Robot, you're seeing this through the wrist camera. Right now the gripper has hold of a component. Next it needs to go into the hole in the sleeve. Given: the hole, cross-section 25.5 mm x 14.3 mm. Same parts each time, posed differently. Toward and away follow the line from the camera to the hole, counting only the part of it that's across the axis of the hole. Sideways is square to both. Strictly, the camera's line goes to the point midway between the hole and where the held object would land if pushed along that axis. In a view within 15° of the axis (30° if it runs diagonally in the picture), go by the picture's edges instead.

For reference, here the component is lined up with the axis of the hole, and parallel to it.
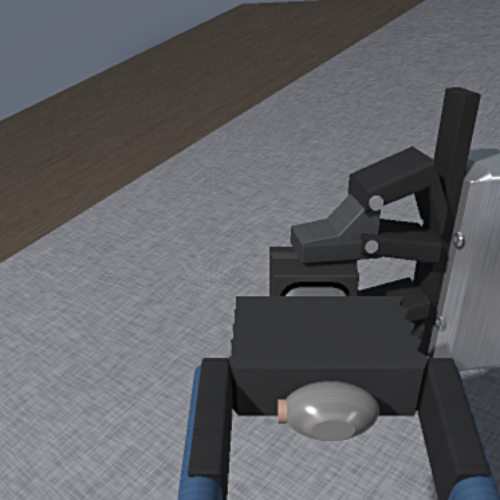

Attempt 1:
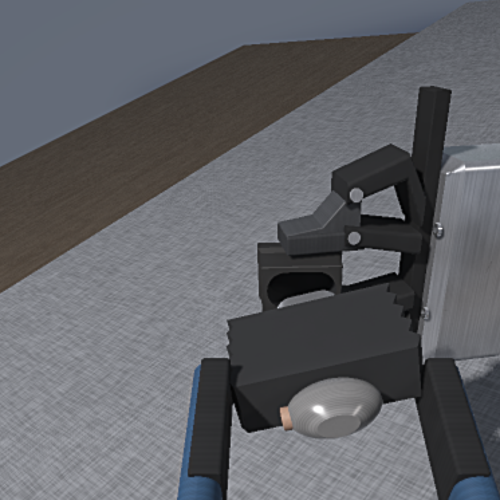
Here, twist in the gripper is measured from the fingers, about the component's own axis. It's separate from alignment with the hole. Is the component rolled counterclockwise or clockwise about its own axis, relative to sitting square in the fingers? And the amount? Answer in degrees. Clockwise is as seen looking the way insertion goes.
counterclockwise, 13 degrees
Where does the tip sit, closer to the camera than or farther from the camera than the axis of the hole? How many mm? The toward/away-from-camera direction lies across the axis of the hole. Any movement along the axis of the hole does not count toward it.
farther, 2.6 mm
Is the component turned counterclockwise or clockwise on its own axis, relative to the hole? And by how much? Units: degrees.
counterclockwise, 11 degrees
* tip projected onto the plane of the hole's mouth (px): (305, 296)

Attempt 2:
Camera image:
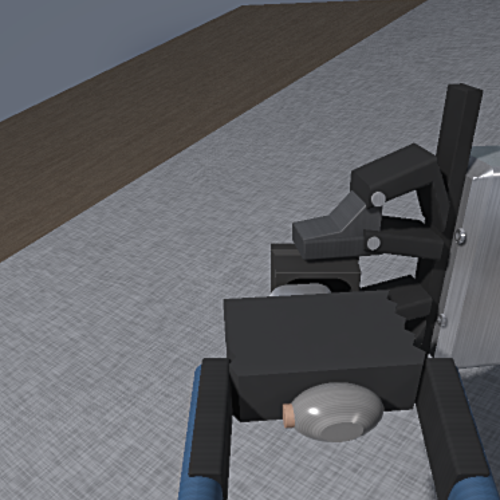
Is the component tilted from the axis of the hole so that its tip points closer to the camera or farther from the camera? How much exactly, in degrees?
closer, 3 degrees
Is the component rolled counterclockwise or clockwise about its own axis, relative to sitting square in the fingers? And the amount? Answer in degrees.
0 degrees
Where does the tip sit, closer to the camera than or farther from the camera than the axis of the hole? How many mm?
closer, 1.1 mm
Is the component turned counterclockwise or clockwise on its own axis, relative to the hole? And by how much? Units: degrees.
0 degrees
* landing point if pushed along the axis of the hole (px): (299, 296)

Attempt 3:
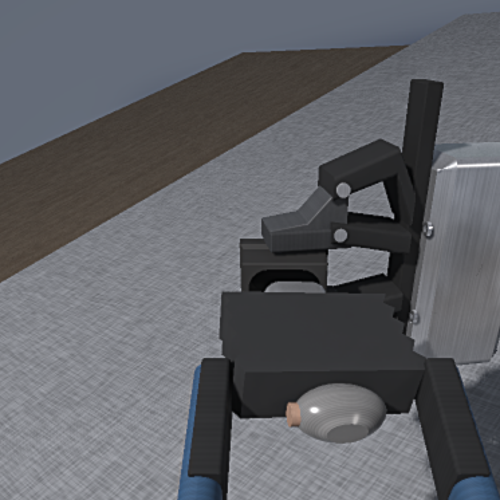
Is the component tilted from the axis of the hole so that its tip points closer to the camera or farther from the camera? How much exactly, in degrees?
closer, 8 degrees
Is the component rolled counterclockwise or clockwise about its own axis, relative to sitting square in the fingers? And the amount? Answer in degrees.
clockwise, 6 degrees
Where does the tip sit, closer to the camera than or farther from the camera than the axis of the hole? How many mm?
farther, 1.7 mm
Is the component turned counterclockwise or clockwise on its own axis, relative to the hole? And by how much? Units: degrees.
clockwise, 6 degrees
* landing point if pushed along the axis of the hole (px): (293, 292)

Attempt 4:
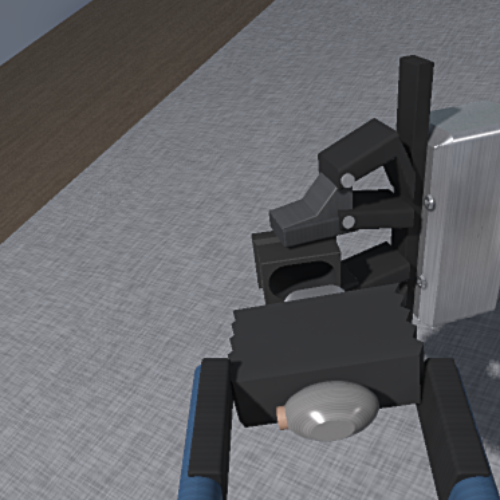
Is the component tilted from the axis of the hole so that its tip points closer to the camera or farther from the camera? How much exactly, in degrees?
farther, 6 degrees
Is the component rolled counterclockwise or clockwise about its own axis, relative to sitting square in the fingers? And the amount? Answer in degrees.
counterclockwise, 10 degrees
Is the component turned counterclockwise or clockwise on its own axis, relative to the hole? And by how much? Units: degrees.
counterclockwise, 4 degrees
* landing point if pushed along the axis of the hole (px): (308, 279)

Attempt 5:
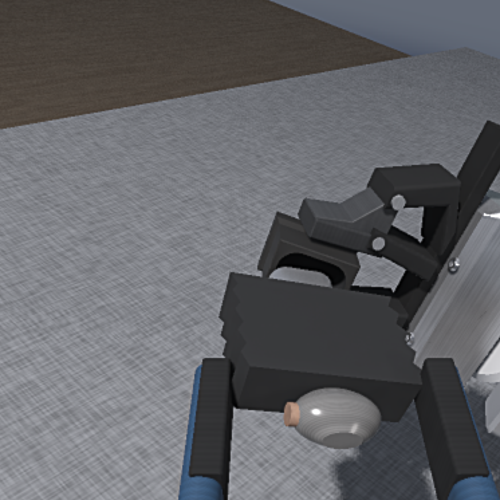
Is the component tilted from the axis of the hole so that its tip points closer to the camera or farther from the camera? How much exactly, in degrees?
closer, 11 degrees
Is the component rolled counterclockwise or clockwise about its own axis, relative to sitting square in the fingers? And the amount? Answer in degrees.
clockwise, 15 degrees
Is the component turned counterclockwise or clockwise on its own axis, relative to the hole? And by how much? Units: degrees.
counterclockwise, 5 degrees
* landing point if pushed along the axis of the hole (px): (298, 278)

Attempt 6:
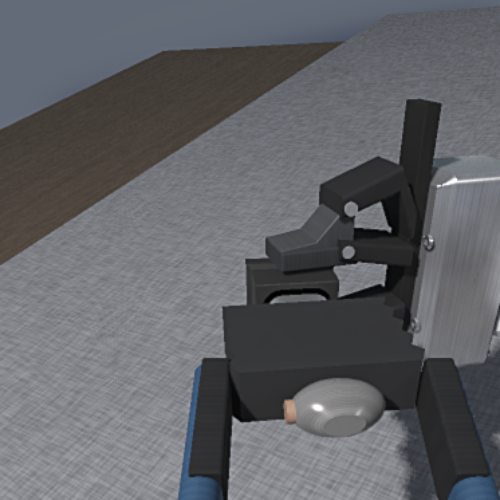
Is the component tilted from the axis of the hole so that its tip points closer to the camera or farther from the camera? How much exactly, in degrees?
0 degrees
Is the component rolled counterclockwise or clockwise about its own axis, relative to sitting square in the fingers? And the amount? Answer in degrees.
0 degrees
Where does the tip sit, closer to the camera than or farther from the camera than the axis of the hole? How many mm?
farther, 0.2 mm
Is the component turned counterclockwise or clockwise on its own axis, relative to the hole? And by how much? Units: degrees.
0 degrees
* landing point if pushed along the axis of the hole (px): (297, 308)

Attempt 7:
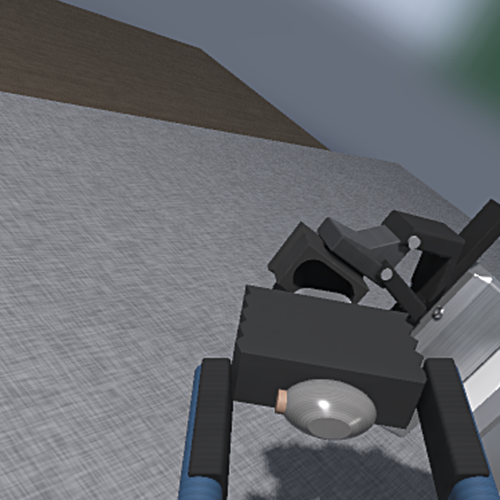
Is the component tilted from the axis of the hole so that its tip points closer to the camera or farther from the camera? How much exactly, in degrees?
closer, 1 degree
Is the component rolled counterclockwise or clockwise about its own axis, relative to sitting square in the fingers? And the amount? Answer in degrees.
clockwise, 10 degrees
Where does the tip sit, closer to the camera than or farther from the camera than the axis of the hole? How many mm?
farther, 1.4 mm
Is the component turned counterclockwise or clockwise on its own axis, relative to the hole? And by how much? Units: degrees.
counterclockwise, 27 degrees
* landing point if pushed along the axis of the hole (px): (316, 293)
